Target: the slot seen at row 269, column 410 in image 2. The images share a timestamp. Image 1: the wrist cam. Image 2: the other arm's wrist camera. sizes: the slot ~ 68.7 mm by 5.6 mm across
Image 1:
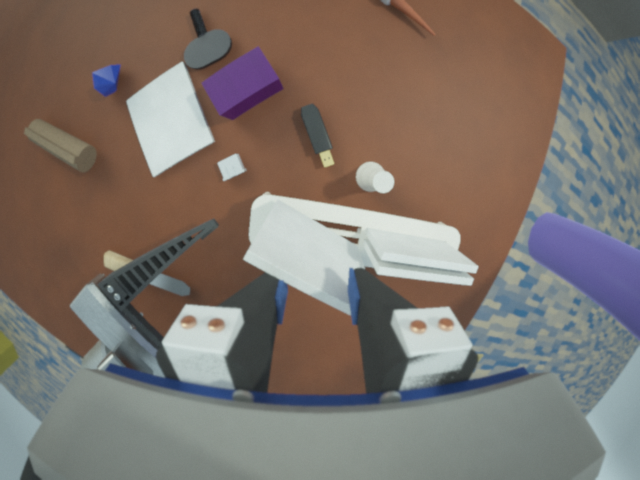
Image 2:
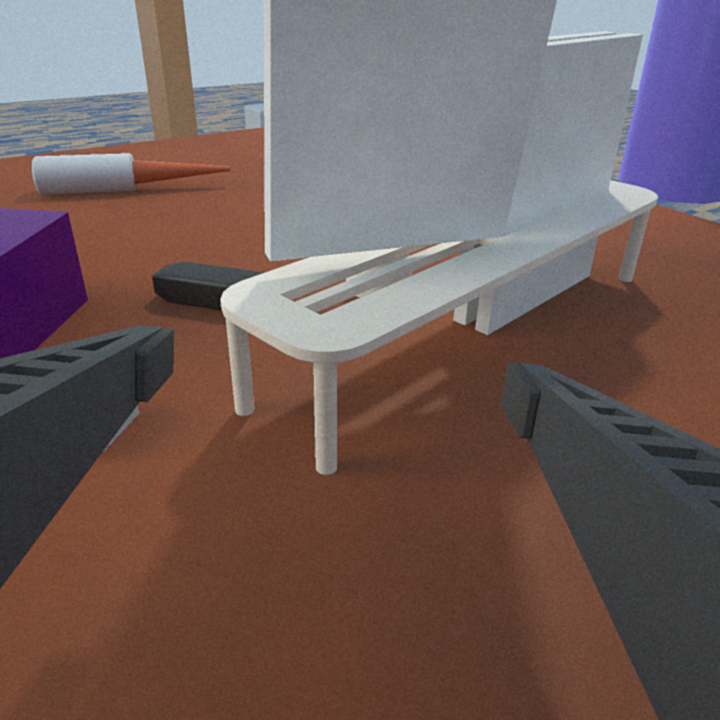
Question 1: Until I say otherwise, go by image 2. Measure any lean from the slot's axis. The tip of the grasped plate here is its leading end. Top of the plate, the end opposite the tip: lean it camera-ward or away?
Away

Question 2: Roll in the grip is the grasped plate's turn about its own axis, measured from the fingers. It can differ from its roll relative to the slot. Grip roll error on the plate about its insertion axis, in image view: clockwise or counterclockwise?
clockwise

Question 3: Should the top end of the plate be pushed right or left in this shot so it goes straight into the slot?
Left.

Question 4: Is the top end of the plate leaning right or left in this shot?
Right.

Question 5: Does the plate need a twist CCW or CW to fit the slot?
It needs a 23° twist CCW.

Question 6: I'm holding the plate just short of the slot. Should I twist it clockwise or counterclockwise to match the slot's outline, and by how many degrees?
Counterclockwise, 23 degrees.

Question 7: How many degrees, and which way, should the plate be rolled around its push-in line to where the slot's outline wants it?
23° counterclockwise.

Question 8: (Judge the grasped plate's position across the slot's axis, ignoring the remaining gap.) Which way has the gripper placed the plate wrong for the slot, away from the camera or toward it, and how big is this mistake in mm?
Away from the camera, 6.3 mm.

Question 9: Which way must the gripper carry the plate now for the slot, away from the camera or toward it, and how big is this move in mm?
Toward the camera, 6.3 mm.

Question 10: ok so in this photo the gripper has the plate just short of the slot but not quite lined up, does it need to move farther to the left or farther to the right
farther to the right

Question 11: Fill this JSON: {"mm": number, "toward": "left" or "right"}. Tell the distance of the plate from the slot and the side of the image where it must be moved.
{"mm": 5.4, "toward": "right"}
